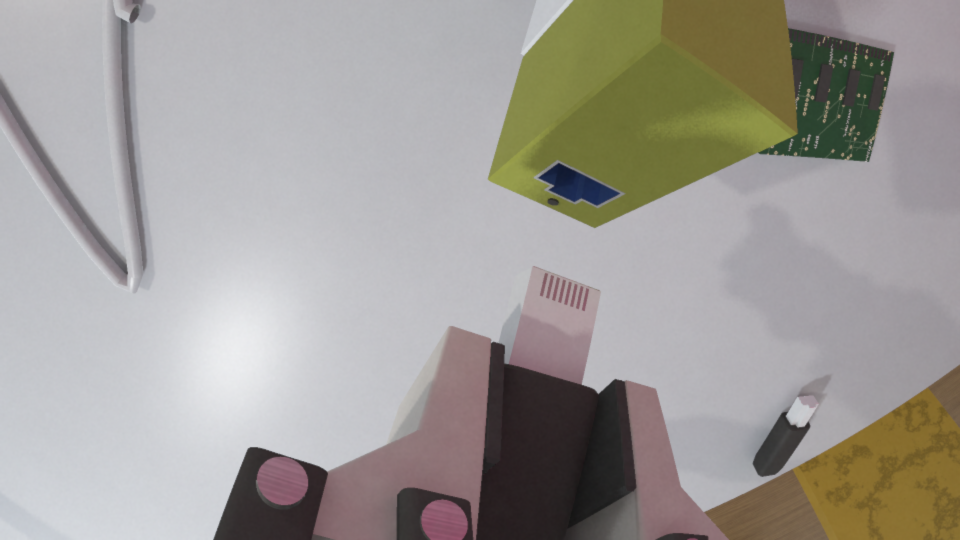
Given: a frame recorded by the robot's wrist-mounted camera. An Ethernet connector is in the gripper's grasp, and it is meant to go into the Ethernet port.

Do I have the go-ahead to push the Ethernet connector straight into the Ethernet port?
No. Turn the Ethernet connector 4° clockwise, as seen from its rear end. Then guide it straight in.
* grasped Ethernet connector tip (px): (558, 282)
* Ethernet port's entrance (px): (579, 185)
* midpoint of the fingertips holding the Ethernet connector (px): (524, 401)
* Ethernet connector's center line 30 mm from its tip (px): (510, 479)
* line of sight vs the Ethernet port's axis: 61°
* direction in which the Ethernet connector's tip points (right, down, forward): [0.25, -0.92, 0.30]
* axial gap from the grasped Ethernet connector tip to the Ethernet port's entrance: 17.0 mm
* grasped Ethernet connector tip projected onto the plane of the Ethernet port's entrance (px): (578, 185)
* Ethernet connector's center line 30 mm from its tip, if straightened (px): (510, 479)
